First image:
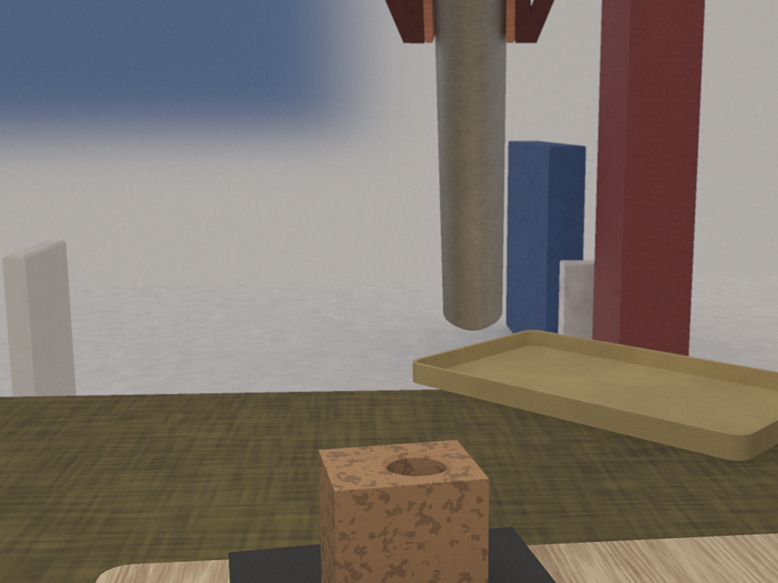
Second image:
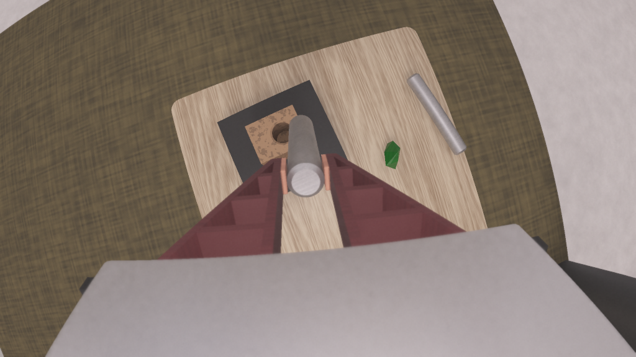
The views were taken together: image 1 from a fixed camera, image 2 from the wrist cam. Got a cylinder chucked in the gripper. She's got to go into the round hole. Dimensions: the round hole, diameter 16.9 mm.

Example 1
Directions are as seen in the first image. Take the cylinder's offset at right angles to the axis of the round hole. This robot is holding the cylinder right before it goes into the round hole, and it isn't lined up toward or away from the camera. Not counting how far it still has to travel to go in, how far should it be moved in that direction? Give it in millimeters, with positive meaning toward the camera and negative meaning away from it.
-6 mm
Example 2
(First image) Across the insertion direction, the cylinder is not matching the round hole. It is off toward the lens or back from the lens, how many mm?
Toward the lens, 6 mm.
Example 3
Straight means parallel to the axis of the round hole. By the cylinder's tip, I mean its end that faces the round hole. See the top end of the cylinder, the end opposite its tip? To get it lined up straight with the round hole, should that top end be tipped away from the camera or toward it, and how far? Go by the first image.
Away from the camera, 26 degrees.
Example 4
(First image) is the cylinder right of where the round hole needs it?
yes
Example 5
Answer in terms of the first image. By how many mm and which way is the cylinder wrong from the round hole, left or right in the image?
15 mm right
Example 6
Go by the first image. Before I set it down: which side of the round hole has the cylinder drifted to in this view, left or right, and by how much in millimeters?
Right, 15 millimeters
